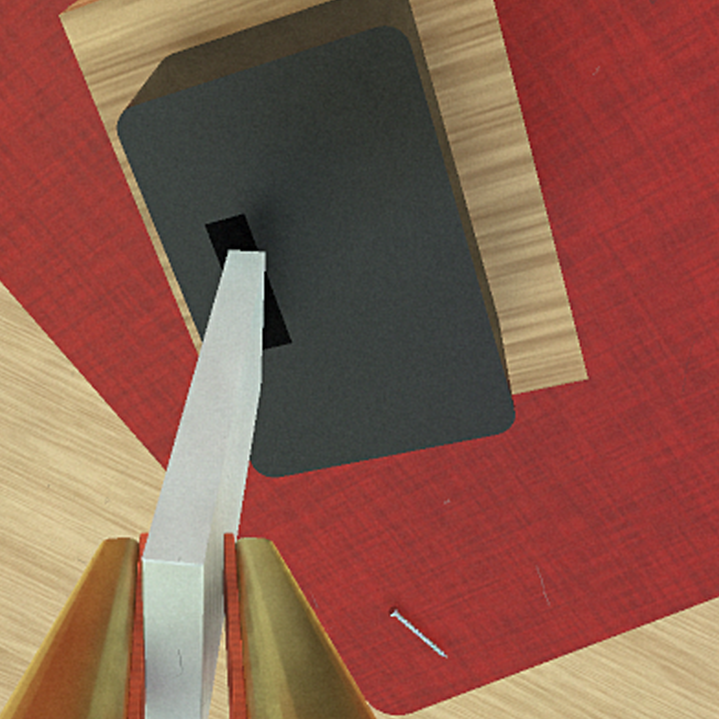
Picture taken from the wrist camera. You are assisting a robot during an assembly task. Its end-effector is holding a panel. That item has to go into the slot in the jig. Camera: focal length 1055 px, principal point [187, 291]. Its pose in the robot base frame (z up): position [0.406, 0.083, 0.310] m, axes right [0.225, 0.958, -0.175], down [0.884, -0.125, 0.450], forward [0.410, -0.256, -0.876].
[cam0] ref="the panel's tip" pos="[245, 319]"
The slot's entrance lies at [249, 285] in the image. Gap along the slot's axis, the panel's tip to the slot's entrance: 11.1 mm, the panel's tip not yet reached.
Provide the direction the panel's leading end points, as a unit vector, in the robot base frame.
[0.04, -0.05, -1.00]
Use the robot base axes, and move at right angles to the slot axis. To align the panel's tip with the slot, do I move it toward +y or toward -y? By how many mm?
0.4 mm -y
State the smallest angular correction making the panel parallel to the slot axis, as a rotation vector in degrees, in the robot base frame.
[3, 3, 0]
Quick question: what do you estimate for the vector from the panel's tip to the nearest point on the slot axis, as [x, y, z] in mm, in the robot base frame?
[-1.4, -0.4, 0.0]
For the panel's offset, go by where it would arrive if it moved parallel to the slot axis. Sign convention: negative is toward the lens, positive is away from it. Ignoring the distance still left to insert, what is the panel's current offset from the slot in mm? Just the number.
1.1
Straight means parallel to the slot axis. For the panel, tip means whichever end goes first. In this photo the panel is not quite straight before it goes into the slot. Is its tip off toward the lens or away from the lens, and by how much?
Away from the lens, 3°
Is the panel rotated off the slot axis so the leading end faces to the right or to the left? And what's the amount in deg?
1° left
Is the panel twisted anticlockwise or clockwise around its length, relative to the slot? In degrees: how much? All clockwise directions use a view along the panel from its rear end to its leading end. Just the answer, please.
20° clockwise
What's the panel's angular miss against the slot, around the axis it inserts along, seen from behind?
20 degrees clockwise
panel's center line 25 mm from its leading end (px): [231, 387]
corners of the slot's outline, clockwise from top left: [204, 224], [244, 213], [292, 343], [253, 352]
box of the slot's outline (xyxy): [204, 213, 292, 352]
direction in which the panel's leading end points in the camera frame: [0.14, -0.40, 0.90]
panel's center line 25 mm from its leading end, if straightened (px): [225, 394]
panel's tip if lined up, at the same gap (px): [241, 312]
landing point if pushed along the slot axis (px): [252, 291]
